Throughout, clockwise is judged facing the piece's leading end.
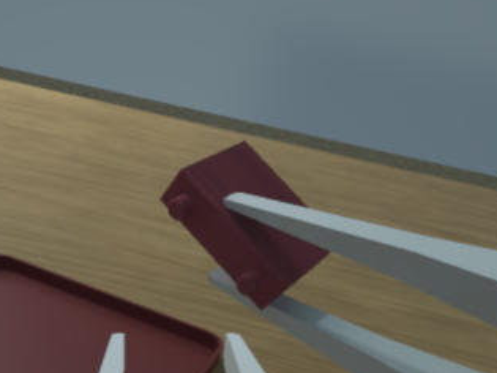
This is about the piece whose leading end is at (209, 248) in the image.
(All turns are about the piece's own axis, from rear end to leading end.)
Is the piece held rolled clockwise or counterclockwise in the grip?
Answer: clockwise
